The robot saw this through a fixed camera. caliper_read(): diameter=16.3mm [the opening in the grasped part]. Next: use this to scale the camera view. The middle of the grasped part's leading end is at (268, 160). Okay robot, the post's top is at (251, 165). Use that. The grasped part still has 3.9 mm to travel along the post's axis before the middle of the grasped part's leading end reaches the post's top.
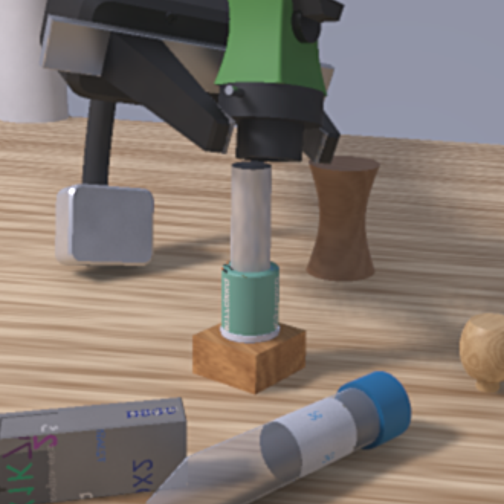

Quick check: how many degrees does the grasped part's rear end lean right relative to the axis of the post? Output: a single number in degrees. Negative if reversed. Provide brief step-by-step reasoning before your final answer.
Lower end at (268, 160)
50 mm back along its center line: (275, 30)
If it were straight, that would be at (270, 27)
The difference has a component of 5.3 px right
At about 2.67 px/mm, that's 5.3 / 2.67 = 2.0 mm
Its rear end leans asin(2.0 / 50) = 2° that way, so its lower end points left
=> 2
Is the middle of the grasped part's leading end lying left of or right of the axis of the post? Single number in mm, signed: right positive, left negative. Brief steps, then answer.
Lower end at (268, 160), post at (251, 165)
Gap along the axis ≈ 3.9 mm
Pushed straight on, it lands at (268, 169)
Its miss has a component of 17.0 px right
Scale that way ≈ 2.59 px/mm
Offset = 17.0 / 2.59 = 6.6 mm
=> 6.6
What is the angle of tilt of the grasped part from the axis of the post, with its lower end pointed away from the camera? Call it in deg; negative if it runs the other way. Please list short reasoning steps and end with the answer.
If it were straight, the grasped part would be seen about 78° from end-on
It's seen about 94° from end-on
Its rear end leans 94 - 78 = 16° away from the camera, so its lower end points toward the camera
=> -16
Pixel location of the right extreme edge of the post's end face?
(271, 165)
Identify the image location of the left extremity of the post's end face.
(231, 165)
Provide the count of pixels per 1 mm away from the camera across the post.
0.6
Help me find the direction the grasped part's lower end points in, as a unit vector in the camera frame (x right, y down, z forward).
[-0.05, 1.00, 0.00]
